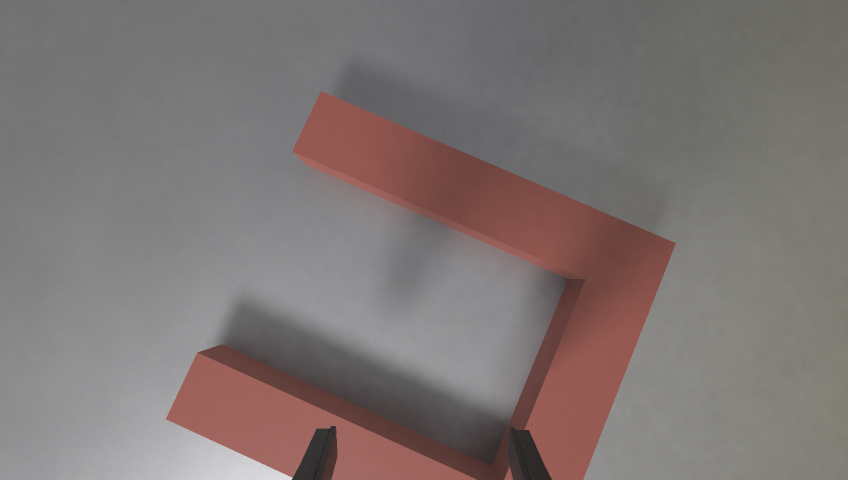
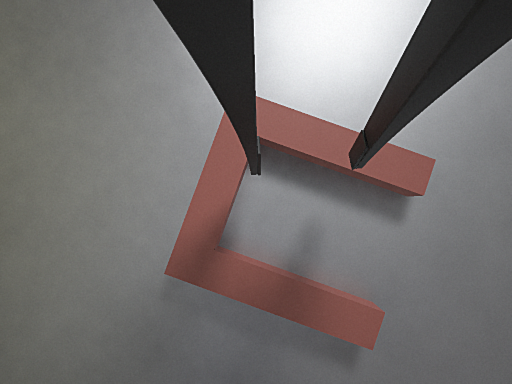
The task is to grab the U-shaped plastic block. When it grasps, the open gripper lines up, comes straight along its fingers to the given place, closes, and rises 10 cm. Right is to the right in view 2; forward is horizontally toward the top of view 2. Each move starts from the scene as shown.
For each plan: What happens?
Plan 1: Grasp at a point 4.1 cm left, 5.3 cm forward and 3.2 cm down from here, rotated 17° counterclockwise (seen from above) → It slips out as the fingers close.
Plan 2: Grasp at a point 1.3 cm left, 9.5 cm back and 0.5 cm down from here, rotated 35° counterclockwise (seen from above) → The fingers miss it, and close on air.
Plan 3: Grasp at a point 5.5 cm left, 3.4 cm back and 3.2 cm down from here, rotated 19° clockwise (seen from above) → It's held firmly, and lifts cleanly.
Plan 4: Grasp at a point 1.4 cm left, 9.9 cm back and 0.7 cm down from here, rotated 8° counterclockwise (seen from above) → The fingers miss it, and close on air.
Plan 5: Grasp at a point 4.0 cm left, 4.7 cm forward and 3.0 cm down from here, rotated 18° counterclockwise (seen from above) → It slips out as the fingers close.
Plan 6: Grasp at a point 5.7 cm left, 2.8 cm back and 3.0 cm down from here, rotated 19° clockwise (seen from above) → It's held firmly, and lifts cleanly.
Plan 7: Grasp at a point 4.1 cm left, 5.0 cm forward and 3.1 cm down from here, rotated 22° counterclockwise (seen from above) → It slips out as the fingers close.
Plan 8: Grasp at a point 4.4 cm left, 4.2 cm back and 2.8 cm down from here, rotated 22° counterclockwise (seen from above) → A finger hits the U-shaped plastic block on the way in.
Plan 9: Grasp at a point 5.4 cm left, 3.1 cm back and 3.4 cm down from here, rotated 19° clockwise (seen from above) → It's held firmly, and lifts cleanly.
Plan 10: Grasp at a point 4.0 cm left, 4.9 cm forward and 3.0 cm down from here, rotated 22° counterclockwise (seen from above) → A finger catches its edge, and pushes it aside.
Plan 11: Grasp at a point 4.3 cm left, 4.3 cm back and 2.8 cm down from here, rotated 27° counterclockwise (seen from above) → A finger hits the U-shaped plastic block on the way in.
